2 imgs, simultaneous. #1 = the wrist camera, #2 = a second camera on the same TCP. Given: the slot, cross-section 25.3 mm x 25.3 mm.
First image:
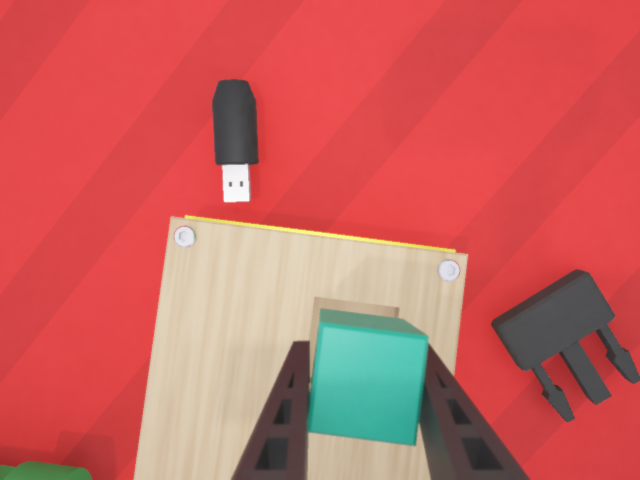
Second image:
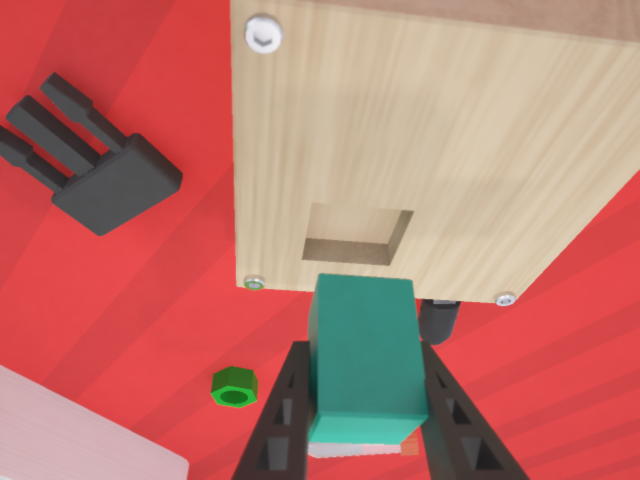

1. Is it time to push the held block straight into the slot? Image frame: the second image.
Yes. It's lined up and straight, so guide it straight in.
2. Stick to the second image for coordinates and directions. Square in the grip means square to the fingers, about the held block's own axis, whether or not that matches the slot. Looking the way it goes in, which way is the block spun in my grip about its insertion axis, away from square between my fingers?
Clockwise
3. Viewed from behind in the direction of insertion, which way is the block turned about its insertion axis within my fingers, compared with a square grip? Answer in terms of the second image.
Clockwise
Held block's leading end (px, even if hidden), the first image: [356, 354]
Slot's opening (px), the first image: [351, 344]
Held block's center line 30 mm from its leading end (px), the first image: [367, 383]
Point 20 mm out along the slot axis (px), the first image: [356, 358]
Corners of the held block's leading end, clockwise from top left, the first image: [322, 311], [399, 320], [390, 398], [313, 388]
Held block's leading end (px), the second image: [356, 297]
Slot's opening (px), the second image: [354, 237]
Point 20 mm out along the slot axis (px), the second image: [357, 304]
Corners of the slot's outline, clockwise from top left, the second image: [311, 202], [414, 210], [389, 266], [301, 259]
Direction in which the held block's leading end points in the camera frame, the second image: [0.00, -0.81, 0.58]
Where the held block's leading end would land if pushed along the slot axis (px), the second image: [353, 238]
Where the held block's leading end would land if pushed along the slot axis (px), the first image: [352, 343]
